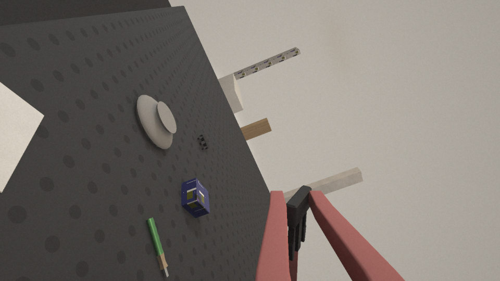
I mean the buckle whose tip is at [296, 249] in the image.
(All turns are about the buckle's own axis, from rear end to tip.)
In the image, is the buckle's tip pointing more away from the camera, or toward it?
Away
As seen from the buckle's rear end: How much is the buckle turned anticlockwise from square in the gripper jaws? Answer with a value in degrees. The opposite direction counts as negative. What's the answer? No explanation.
-30.7
